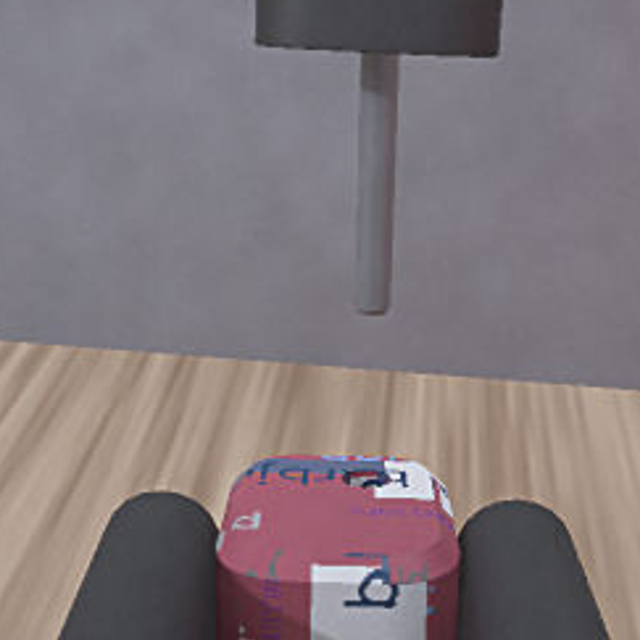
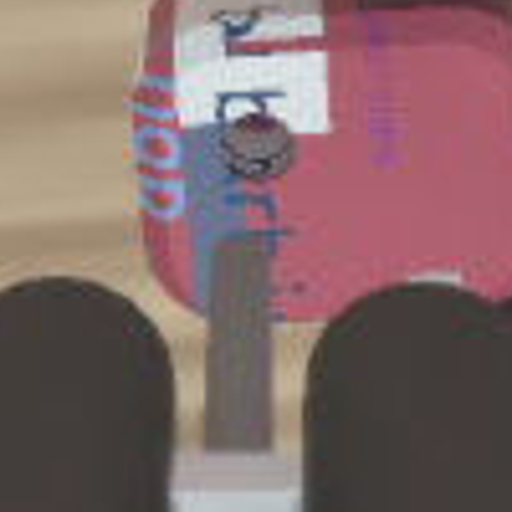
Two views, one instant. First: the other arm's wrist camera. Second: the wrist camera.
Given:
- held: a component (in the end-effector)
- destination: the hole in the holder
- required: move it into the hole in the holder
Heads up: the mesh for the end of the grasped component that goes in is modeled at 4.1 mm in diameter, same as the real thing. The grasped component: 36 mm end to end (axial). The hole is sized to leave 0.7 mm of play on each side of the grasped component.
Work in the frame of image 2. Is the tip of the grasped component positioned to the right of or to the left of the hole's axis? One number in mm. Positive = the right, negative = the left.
-1.1

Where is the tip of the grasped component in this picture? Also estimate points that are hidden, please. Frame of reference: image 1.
x=371, y=312

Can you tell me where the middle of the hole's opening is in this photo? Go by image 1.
x=366, y=478

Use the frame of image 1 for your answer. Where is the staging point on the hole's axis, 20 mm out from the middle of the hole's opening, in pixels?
x=371, y=302

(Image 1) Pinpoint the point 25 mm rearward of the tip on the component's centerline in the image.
x=379, y=81

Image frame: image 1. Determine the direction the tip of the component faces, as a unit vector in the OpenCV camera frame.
[-0.02, 0.98, 0.19]

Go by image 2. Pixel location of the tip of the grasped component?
x=240, y=257

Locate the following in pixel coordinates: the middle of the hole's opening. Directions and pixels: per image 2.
x=257, y=147

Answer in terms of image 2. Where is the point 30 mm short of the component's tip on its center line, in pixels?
x=237, y=496

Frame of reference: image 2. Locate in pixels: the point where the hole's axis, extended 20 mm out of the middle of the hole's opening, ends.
x=257, y=267

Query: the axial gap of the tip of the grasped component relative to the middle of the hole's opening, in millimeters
18.6 mm

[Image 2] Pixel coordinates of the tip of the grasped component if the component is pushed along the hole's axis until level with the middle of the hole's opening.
x=241, y=147

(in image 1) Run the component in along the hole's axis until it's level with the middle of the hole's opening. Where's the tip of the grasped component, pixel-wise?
x=367, y=475
